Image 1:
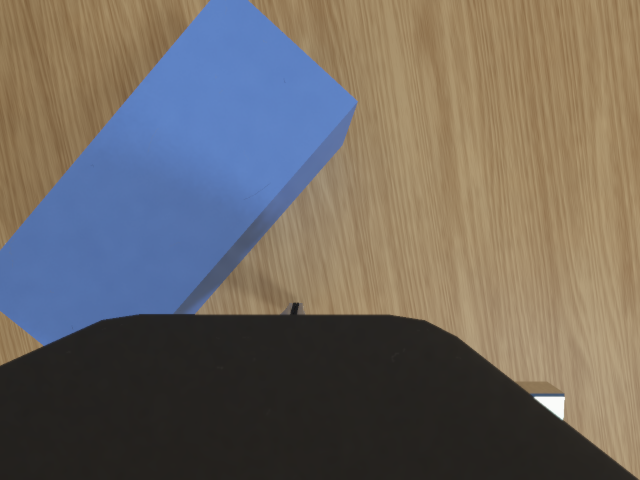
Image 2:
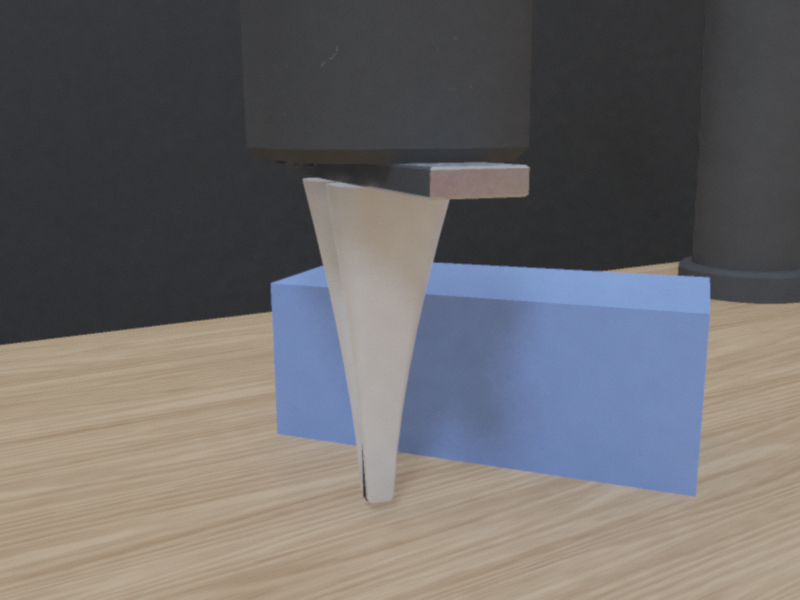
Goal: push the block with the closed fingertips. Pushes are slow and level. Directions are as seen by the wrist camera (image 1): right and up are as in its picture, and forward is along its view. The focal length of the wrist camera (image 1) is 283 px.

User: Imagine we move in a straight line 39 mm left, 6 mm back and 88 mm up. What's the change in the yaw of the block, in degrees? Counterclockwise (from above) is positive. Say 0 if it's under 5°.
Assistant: 36

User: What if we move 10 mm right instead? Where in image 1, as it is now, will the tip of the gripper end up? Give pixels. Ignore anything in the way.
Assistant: (313, 309)
